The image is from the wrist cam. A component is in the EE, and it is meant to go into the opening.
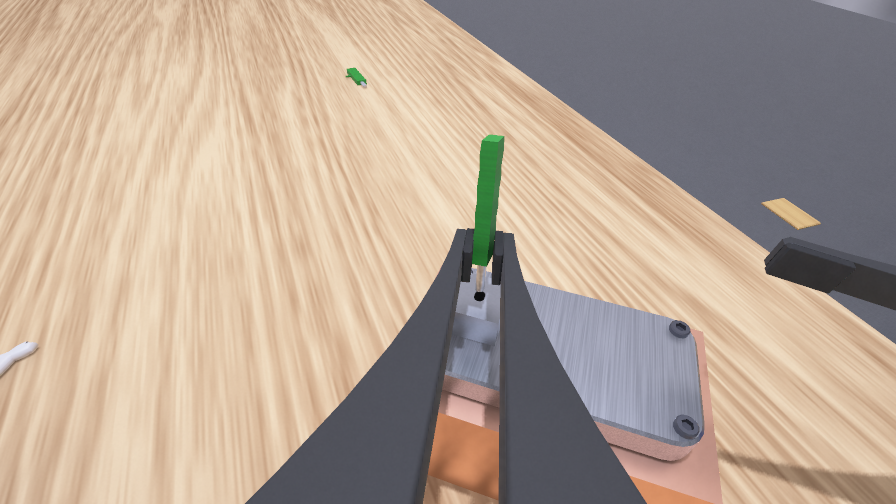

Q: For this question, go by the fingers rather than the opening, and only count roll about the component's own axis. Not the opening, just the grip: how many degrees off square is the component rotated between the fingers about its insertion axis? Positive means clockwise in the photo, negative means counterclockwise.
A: 10°

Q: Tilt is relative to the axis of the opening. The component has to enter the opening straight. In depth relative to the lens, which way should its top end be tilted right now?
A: Toward the lens

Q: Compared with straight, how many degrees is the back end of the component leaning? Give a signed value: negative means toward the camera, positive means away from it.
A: +17°

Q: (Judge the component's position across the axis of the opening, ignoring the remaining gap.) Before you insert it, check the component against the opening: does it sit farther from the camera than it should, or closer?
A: Closer

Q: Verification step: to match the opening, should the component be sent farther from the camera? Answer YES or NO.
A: YES

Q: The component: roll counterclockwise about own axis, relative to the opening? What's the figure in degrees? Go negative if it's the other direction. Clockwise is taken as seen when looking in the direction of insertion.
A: 1

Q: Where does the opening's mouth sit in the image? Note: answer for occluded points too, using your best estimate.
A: (479, 295)

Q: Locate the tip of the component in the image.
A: (479, 288)

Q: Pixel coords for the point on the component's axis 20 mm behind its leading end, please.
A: (485, 225)

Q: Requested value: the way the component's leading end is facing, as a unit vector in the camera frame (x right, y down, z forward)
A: [-0.05, 0.90, 0.43]

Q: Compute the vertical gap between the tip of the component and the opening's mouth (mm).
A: 6

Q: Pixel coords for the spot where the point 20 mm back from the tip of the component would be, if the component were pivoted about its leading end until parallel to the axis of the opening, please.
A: (486, 236)

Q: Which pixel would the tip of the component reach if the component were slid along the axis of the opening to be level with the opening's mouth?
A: (478, 303)

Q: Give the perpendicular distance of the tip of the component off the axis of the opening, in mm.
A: 3
